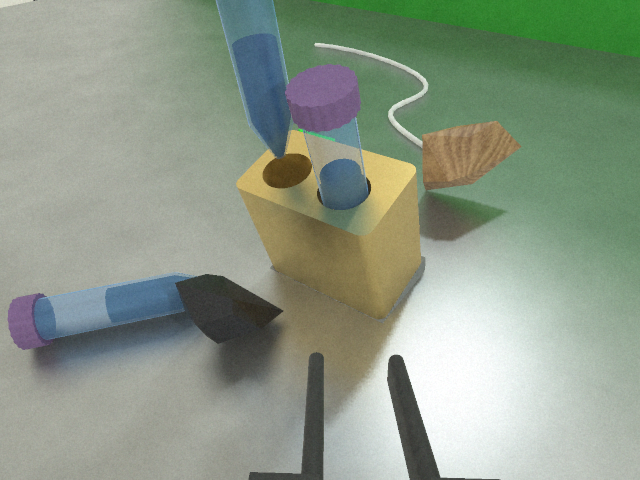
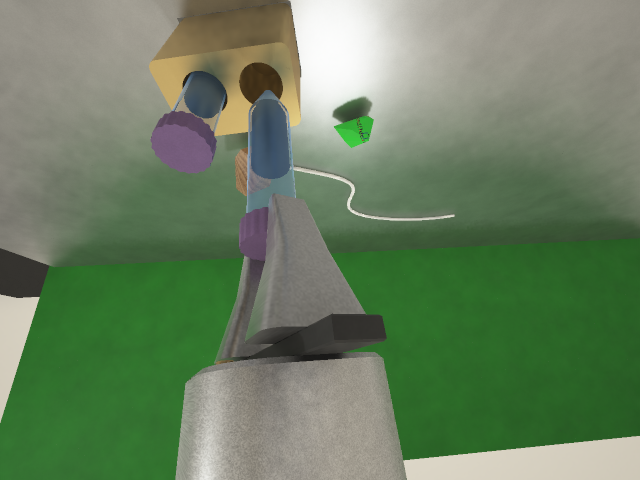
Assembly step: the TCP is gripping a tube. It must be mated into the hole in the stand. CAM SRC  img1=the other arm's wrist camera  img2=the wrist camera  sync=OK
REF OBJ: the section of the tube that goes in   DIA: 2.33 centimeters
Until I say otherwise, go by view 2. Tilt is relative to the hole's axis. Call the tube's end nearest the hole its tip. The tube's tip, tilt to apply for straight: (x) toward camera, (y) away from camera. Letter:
y
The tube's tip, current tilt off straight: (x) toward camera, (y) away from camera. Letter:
x
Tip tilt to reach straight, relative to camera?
7° away from the camera.
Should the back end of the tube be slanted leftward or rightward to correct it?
It should be slanted leftward.
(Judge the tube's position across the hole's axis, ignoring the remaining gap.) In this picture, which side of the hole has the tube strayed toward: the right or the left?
It has strayed toward the right.
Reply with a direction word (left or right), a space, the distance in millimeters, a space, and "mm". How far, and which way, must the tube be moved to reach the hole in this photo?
left 5 mm
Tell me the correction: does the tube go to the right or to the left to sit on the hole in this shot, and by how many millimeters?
To the left, 5 millimeters
